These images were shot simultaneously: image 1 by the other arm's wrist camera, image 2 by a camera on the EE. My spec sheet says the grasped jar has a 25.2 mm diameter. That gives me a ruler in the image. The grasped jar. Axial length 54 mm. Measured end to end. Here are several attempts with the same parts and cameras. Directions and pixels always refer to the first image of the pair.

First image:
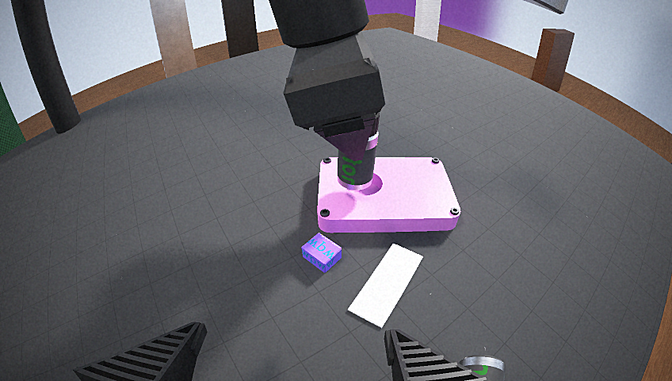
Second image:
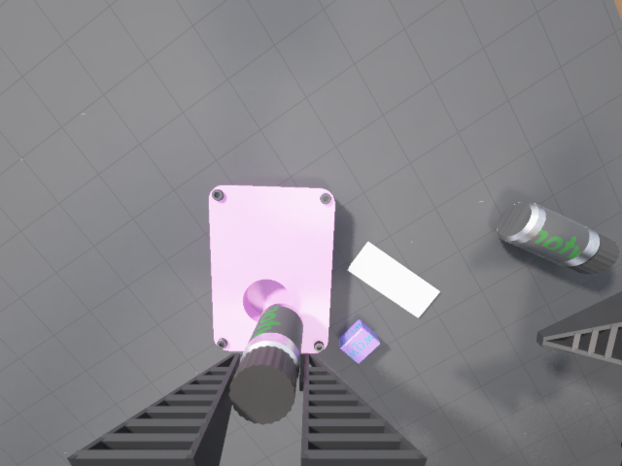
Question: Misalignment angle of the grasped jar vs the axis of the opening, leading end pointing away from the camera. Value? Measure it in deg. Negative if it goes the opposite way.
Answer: -1
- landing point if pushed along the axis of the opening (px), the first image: (354, 191)

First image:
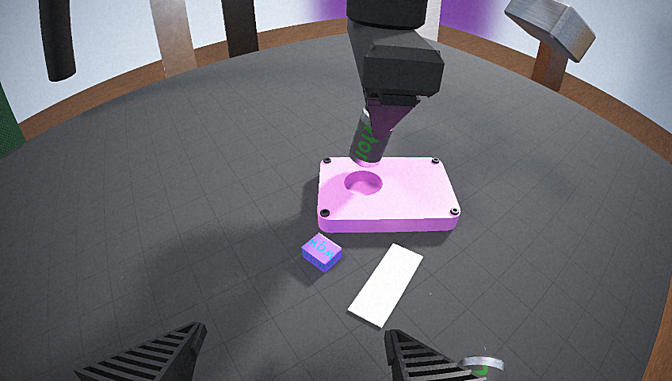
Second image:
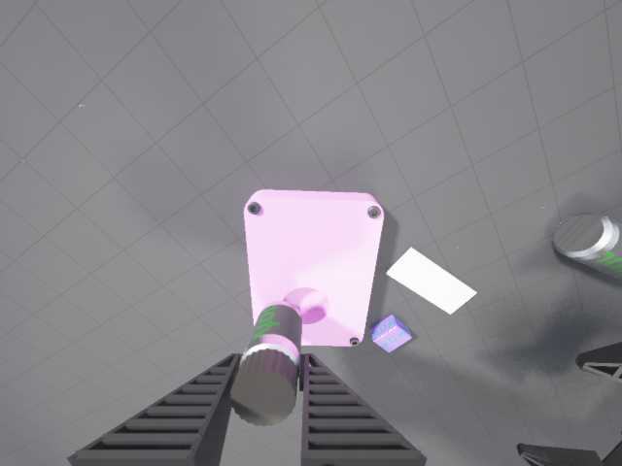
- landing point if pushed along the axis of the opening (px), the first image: (362, 171)
